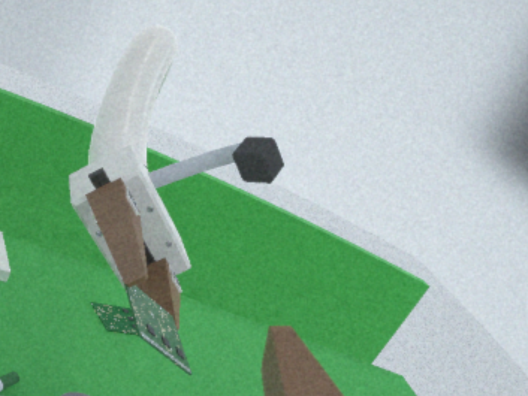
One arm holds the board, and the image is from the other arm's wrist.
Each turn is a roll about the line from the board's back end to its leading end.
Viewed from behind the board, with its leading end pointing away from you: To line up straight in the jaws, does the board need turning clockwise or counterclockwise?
Counterclockwise
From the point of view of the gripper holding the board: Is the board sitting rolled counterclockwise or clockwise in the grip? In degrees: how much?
Clockwise, 16°
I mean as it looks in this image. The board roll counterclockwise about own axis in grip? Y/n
Yes
